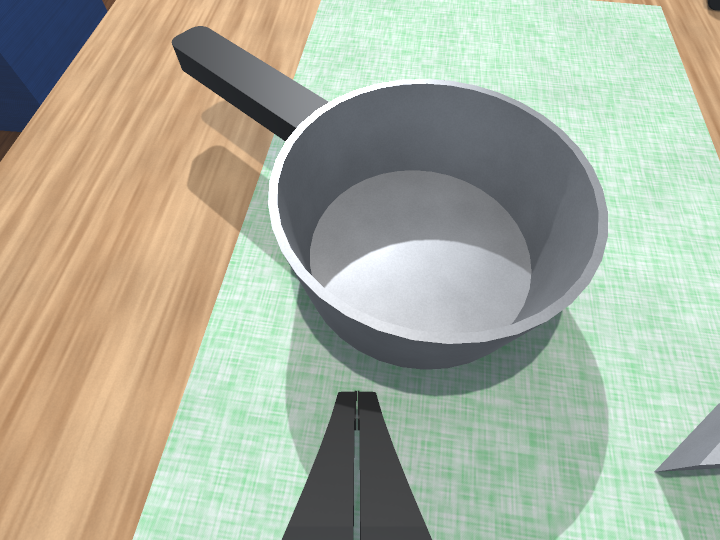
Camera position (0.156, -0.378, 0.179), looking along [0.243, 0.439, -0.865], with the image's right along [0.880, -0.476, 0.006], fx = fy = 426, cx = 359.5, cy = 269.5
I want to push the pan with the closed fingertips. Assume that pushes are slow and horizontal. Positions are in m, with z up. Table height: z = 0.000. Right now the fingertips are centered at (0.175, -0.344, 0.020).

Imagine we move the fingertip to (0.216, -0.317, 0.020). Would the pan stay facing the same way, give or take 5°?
No
